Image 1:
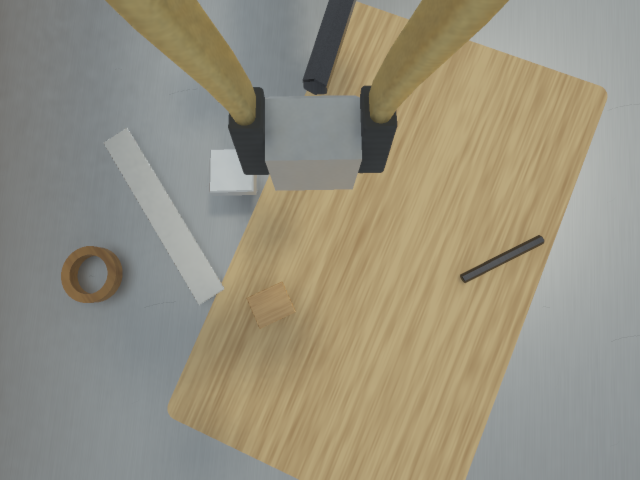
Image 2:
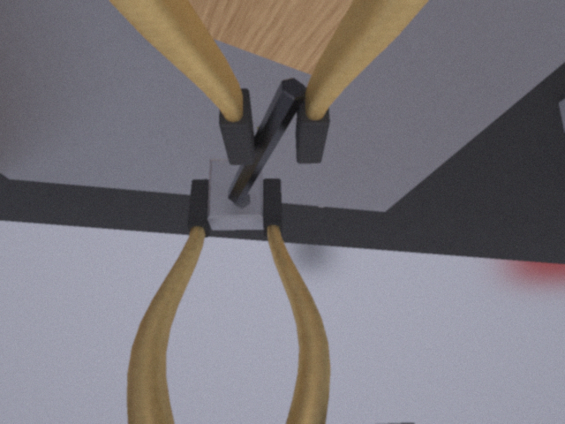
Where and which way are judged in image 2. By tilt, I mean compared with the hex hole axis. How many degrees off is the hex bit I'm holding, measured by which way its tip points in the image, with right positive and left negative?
-18°
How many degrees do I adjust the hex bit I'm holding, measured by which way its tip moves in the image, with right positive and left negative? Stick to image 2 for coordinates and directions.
18°
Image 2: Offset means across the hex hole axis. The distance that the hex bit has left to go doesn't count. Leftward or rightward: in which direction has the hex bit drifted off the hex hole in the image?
Leftward
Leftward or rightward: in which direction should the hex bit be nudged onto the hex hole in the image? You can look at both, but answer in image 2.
Rightward
